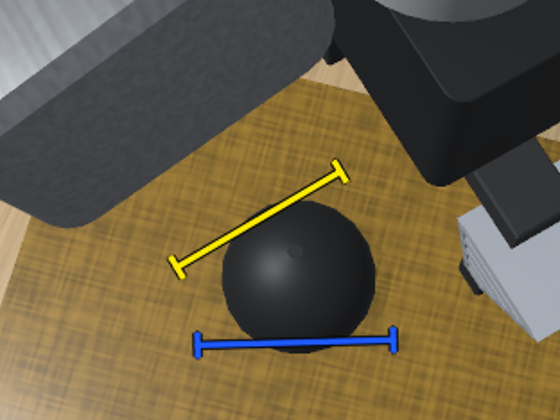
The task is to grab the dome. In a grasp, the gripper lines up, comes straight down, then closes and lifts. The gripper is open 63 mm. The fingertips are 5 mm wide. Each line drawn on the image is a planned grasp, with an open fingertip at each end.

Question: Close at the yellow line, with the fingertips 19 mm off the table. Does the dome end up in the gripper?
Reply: No
